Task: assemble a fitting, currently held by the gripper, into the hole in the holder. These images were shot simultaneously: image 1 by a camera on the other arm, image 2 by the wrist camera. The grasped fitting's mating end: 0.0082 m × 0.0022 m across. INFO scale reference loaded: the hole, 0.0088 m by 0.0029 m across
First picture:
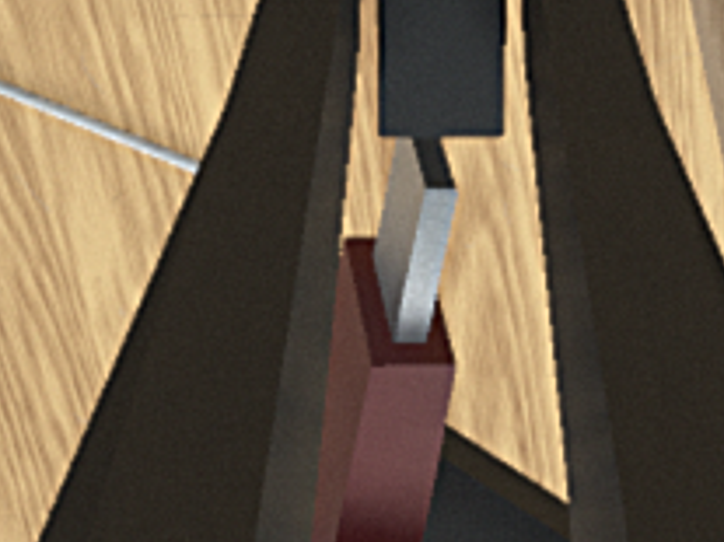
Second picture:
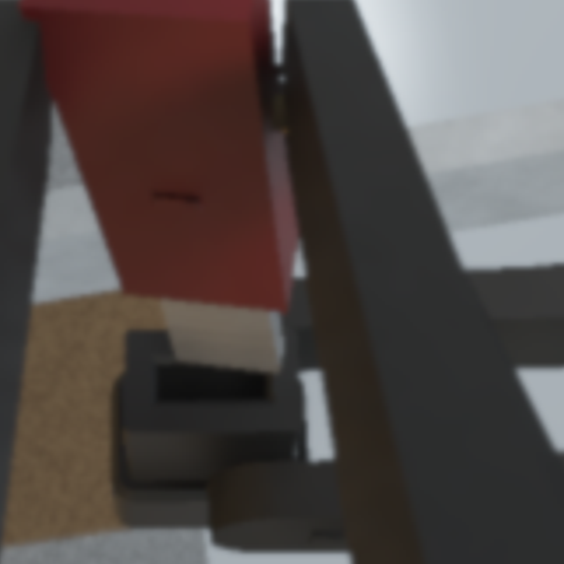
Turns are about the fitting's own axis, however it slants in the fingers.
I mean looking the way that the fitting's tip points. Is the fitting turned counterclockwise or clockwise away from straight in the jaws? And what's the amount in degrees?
clockwise, 11.7 deg
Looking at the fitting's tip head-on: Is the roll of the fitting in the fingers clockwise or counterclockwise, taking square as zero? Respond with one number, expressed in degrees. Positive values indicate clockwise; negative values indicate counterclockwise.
-11.7
